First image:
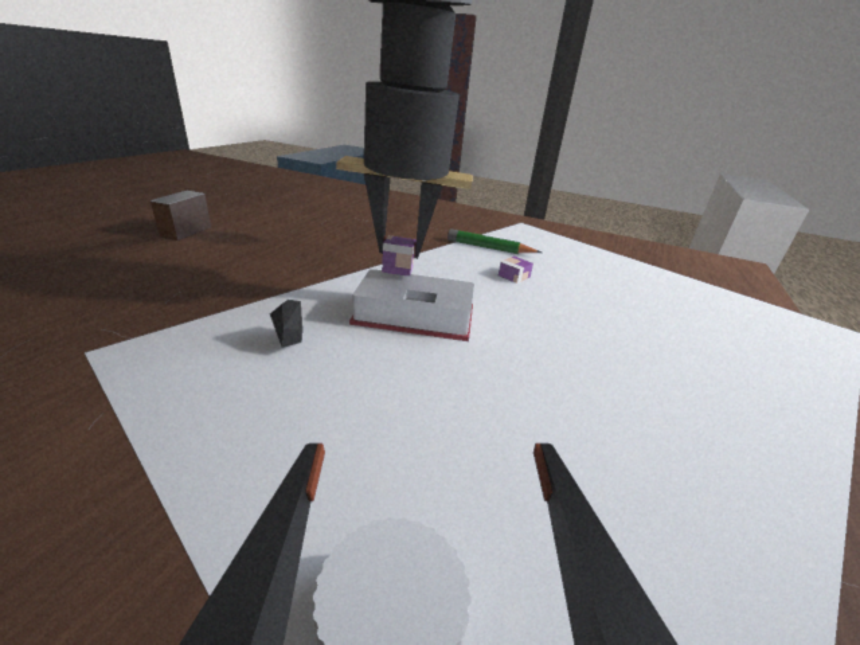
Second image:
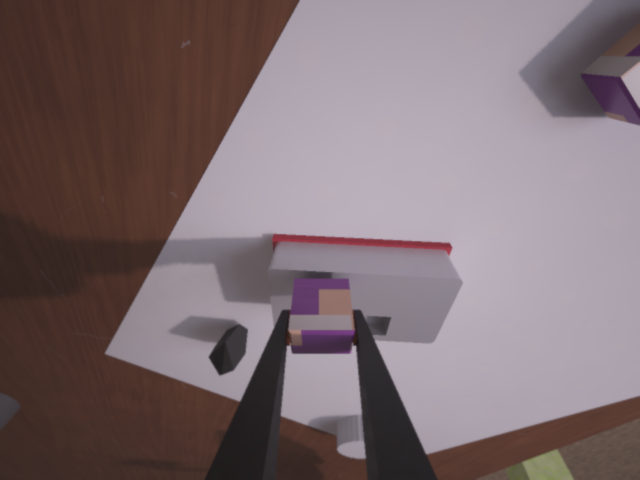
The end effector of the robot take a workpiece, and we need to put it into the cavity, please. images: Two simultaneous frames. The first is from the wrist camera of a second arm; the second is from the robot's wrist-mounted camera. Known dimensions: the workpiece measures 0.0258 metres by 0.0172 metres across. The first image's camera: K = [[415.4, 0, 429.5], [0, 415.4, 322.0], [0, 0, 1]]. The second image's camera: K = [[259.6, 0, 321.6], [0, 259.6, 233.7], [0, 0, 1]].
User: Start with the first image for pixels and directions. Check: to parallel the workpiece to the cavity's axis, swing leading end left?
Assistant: No
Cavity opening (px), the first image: (420, 296)
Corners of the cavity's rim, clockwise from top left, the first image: (407, 289), (437, 293), (434, 303), (402, 298)
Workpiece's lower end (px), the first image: (397, 270)
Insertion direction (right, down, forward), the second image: [0.04, -0.58, 0.82]
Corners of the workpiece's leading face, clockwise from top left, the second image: (296, 278), (346, 278), (344, 298), (298, 298)
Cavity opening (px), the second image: (365, 325)
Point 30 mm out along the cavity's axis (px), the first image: (423, 262)
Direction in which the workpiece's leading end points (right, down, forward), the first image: [-0.12, 0.83, 0.54]
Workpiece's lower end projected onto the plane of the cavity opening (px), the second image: (322, 281)
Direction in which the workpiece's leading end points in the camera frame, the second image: [0.00, -0.60, 0.80]
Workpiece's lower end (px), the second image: (321, 289)
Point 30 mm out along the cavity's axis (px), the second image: (371, 378)
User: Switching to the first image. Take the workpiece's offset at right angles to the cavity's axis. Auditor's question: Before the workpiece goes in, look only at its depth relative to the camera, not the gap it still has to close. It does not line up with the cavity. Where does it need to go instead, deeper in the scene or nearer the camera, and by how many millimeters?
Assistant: Nearer the camera, 37.7 mm
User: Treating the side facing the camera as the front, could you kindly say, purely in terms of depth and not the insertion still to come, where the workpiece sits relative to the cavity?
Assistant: Behind it
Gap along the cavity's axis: 4.9 mm
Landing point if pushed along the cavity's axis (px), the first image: (397, 275)
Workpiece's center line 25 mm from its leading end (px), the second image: (321, 334)
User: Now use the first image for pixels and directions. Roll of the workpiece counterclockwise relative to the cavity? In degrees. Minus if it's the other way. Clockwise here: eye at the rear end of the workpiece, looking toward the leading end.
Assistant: +2
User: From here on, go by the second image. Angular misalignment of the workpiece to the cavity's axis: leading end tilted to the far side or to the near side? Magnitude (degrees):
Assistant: Near side, 2°
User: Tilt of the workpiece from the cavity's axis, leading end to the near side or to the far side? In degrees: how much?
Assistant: Near side, 2°
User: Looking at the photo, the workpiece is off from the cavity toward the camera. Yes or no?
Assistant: Yes
